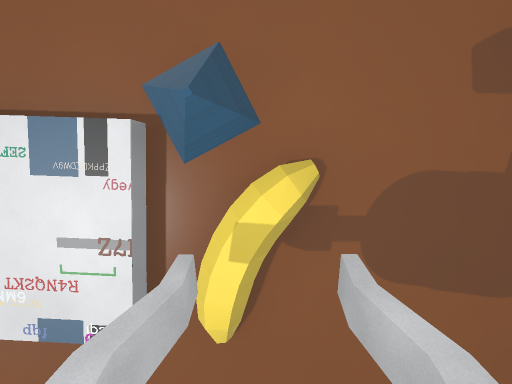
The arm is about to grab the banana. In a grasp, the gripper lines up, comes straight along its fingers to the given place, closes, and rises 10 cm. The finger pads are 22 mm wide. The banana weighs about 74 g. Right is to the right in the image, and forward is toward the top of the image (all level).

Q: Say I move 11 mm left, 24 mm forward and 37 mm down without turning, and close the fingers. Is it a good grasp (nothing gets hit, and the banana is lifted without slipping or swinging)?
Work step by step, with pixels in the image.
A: Open fingertips: [191, 209] and [306, 208]
Their height above the table: 24 mm
Way in: clear.
The fingers overlap it by 9 mm from their tips.
They meet a corner or a slope.
That's too steep for friction to hold.
Answer: No.
